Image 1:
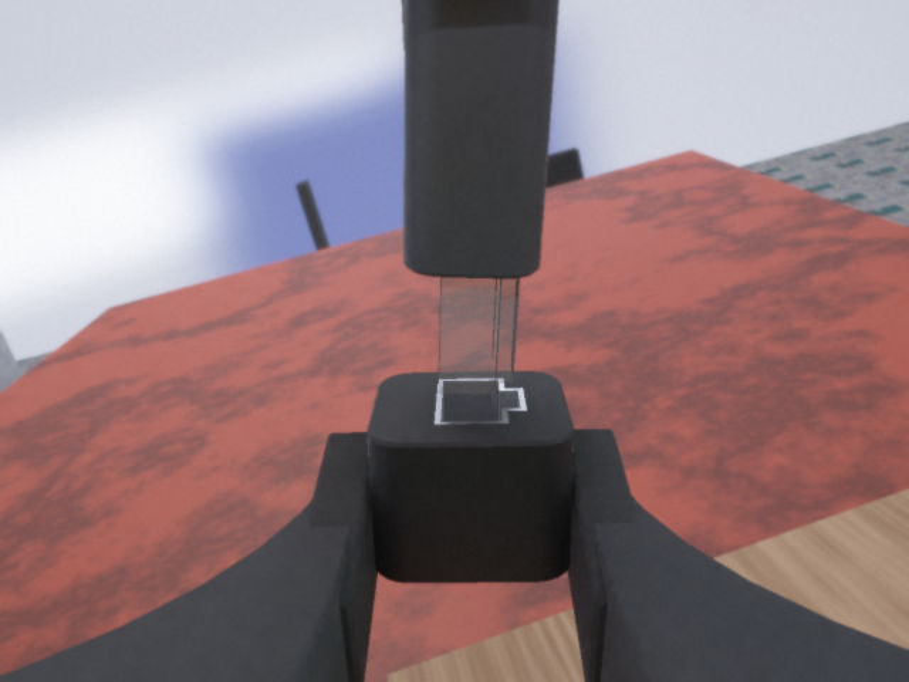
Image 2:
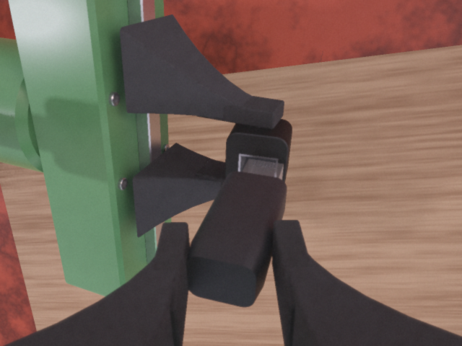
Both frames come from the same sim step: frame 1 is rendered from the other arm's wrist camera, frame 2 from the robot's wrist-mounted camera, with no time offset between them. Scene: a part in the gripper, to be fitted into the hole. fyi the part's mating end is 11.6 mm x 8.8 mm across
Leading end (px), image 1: (466, 374)
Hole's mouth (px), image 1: (471, 400)
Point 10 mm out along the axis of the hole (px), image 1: (470, 319)
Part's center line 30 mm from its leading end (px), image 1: (475, 118)
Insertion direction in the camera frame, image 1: [0.02, 0.94, 0.34]
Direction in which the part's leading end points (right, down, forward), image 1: [-0.03, 0.92, 0.39]
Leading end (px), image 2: (265, 169)
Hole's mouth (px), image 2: (257, 167)
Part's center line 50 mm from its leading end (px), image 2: (223, 274)
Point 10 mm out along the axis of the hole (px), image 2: (252, 181)
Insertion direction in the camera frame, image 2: [0.21, -0.46, 0.86]
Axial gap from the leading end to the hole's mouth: 2.1 mm
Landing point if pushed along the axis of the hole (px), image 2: (266, 166)
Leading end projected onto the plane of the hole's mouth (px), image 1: (466, 390)

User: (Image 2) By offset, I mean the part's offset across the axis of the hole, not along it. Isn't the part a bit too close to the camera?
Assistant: Yes

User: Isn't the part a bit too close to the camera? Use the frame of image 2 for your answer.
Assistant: Yes

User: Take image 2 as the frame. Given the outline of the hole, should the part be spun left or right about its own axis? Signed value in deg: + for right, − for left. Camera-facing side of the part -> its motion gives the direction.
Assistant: 0

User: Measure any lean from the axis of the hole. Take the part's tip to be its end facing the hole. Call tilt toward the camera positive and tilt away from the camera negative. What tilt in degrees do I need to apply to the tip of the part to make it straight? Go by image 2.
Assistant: -3°
